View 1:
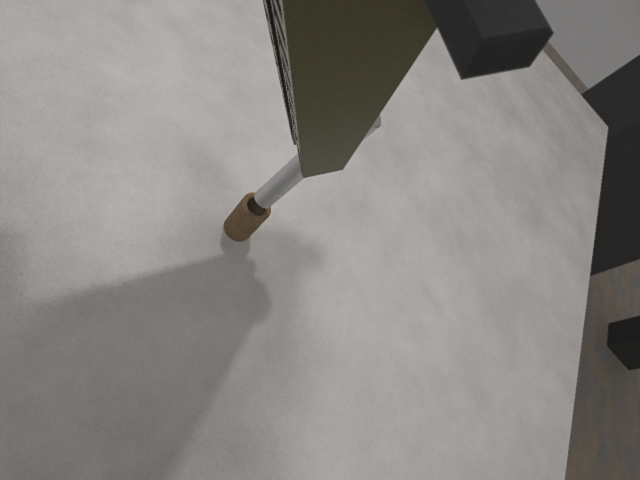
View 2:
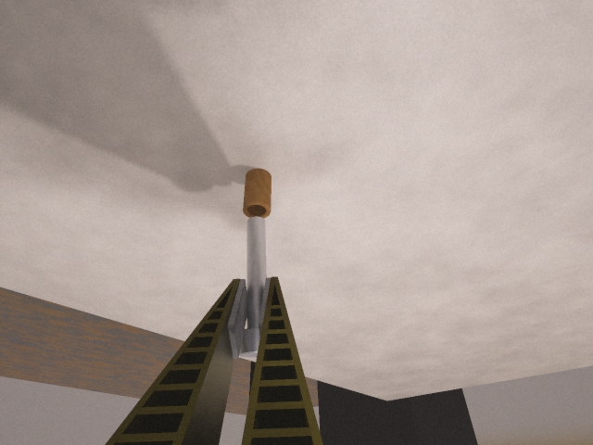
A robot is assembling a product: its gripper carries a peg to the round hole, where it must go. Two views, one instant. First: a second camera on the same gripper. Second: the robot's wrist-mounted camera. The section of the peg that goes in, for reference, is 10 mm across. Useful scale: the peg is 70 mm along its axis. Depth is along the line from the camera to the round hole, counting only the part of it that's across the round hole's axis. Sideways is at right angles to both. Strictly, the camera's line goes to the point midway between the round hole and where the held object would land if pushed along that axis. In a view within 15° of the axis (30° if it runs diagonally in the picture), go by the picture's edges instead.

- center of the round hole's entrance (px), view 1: (257, 205)
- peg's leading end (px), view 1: (263, 199)
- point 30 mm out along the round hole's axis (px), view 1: (284, 174)
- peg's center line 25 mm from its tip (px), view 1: (294, 171)
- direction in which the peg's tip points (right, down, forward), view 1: [-0.65, 0.43, 0.63]
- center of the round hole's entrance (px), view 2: (256, 211)
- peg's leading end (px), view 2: (256, 220)
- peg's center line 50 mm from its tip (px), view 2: (257, 311)
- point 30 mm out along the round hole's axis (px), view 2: (254, 256)
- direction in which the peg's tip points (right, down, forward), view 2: [-0.06, -0.89, 0.46]
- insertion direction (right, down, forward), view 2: [-0.03, -0.80, 0.60]
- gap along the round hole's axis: 6.8 mm
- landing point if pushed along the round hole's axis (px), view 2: (256, 211)
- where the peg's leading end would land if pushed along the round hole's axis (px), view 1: (257, 205)
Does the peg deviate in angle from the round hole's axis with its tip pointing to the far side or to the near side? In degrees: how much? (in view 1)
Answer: near side, 8.3°
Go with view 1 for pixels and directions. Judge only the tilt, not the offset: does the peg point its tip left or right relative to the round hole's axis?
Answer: left
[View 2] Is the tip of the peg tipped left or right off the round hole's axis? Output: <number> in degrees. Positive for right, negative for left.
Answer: -3.3
